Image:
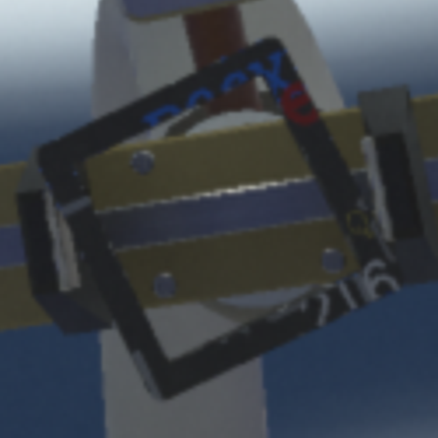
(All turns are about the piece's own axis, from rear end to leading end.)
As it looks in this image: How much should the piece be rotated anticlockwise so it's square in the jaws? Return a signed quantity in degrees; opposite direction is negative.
-17
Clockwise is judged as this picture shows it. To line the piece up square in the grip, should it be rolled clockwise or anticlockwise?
Clockwise
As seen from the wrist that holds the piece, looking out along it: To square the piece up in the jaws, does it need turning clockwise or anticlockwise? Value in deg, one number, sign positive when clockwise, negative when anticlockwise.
-17
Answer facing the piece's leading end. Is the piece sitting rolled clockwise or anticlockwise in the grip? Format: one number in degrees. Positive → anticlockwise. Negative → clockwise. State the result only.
17
